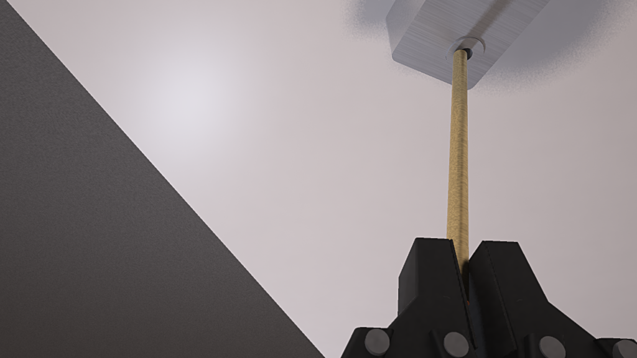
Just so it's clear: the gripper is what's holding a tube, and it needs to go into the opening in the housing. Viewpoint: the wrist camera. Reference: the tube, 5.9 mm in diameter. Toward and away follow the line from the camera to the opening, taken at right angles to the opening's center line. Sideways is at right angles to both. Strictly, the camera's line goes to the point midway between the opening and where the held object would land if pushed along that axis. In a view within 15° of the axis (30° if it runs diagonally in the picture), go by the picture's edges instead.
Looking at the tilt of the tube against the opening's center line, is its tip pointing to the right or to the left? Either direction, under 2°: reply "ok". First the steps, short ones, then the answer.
Tip at [460, 55]
50 mm back along its center line: [458, 129]
If it were straight, that would be at [490, 132]
The difference has a component of 28.3 px to the left
At about 3.08 px/mm, that's 28.3 / 3.08 = 9.2 mm
Its back end leans asin(9.2 / 50) = 11° that way, so its tip points to the right
Final answer: right

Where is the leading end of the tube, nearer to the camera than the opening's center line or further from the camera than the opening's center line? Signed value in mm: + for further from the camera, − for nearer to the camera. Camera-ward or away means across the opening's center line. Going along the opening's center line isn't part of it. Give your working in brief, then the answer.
Tip at [460, 55], opening at [464, 54]
Gap along the axis ≈ 1.9 mm
Pushed straight in, it lands at [459, 53]
Its miss has a component of 3.7 px nearer to the camera
Scale that way ≈ 1.86 px/mm
Offset = 3.7 / 1.86 = 2.0 mm
Final answer: -2.0
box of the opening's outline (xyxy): [457, 48, 472, 61]
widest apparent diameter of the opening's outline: 16 px
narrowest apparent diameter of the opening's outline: 12 px
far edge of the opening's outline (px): [467, 60]
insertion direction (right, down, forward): [0.03, -0.75, 0.65]
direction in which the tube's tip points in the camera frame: [0.25, -0.74, 0.63]
